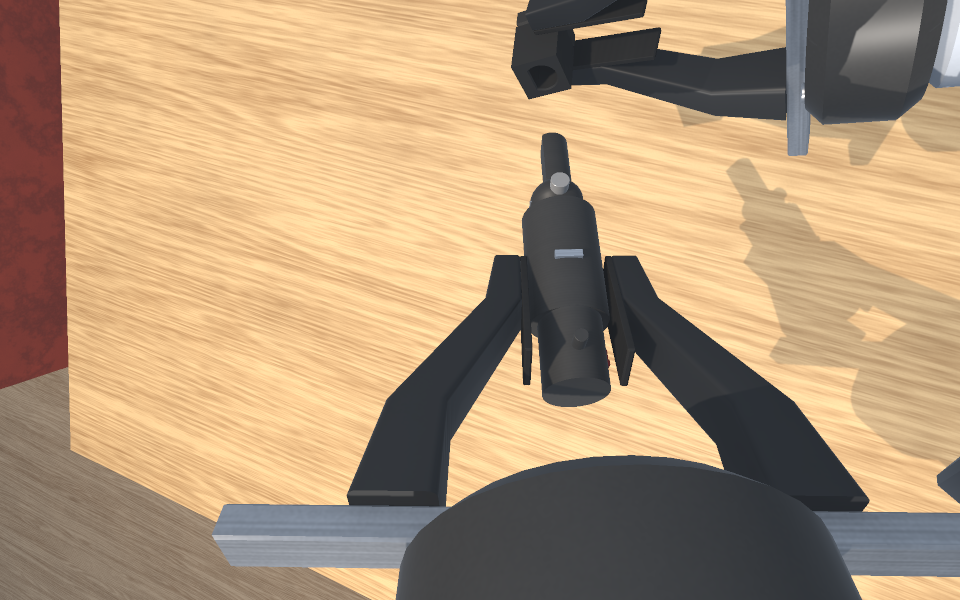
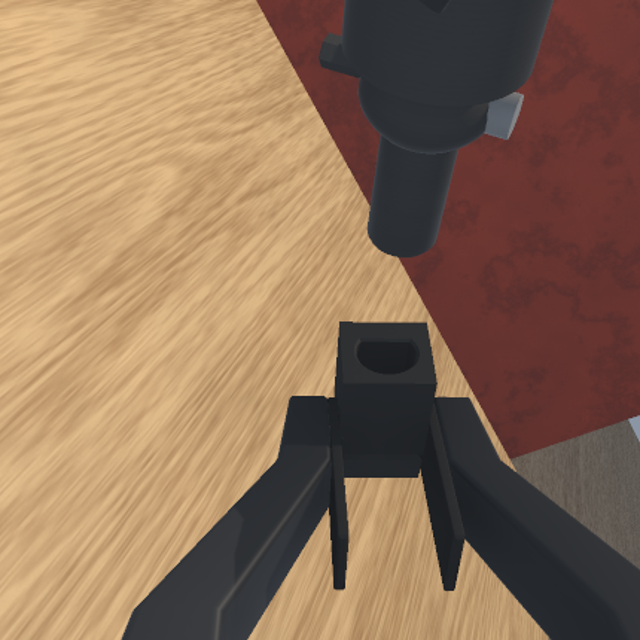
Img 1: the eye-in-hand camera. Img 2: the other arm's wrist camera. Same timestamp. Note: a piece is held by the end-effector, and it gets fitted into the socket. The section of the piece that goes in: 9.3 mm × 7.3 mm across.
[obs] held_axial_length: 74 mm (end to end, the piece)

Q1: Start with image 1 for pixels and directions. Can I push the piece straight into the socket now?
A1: Not yet. Swing the piece's back end 8° to the left and 5° further from the camera, pivoting on its leading end. Roll it 25° anticlockwise, as seen from its back end. Shift the piece 0.43 cm to the left and 0.10 cm further from the camera. Then push it straight in.
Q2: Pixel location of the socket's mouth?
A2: (541, 78)
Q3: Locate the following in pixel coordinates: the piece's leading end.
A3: (550, 143)
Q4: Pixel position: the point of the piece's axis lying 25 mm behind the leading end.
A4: (557, 215)
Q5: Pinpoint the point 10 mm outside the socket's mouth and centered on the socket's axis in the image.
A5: (539, 104)
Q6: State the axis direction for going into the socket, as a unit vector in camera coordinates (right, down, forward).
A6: [0.11, -0.92, 0.39]
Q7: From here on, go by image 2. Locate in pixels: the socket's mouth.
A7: (386, 351)
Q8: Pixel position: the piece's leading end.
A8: (401, 233)
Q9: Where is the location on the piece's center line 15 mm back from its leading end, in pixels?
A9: (419, 138)
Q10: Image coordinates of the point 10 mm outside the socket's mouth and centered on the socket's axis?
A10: (393, 301)
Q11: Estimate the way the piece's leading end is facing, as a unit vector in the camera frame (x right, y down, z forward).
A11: [-0.02, 0.54, 0.84]
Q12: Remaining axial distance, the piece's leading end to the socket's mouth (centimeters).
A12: 2.49 cm
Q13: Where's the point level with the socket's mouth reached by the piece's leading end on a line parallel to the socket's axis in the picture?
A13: (383, 370)
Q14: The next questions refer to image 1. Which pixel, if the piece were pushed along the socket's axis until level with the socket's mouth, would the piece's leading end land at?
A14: (555, 76)
